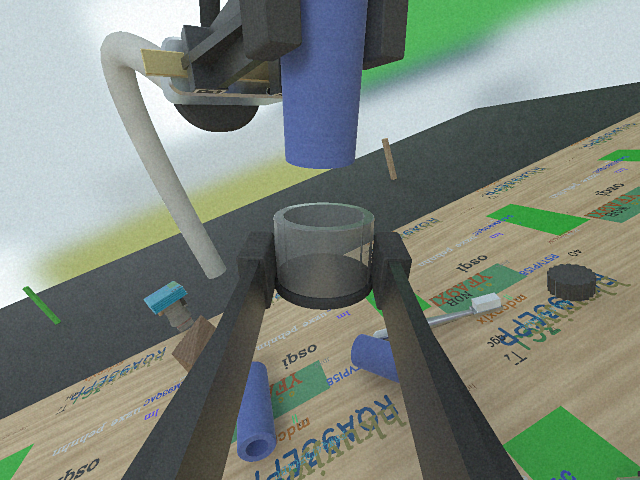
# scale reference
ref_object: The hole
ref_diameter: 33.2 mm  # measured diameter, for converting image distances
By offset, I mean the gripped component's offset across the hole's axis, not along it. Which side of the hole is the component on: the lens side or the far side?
the far side
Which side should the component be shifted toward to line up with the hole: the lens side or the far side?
the lens side
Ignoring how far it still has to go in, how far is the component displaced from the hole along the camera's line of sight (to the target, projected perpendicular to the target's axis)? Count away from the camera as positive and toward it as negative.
+7 mm
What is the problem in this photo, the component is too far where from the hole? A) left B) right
A
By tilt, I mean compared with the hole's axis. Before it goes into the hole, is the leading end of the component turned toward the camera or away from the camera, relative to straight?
away
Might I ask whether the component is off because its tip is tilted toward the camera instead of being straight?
No
